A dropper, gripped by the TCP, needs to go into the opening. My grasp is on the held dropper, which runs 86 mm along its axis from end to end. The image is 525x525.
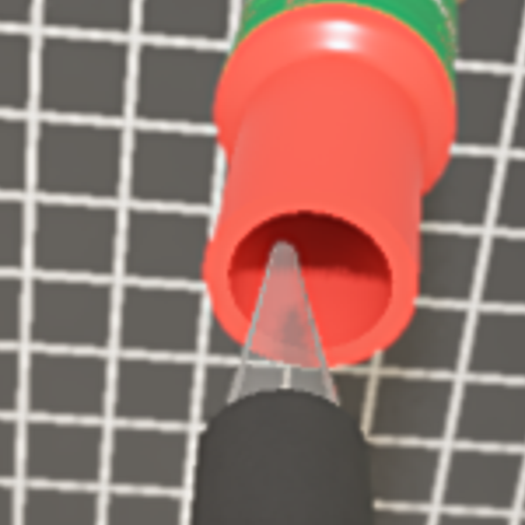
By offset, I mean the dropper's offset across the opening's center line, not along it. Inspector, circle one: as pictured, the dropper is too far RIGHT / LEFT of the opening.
Left
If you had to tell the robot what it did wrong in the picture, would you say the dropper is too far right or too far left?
I'd say it's too far left.
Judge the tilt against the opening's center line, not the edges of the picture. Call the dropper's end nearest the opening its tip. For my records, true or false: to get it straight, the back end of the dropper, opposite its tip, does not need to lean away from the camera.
False
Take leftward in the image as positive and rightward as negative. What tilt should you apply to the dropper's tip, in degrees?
-6°
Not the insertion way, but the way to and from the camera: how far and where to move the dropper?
8 mm farther from the camera
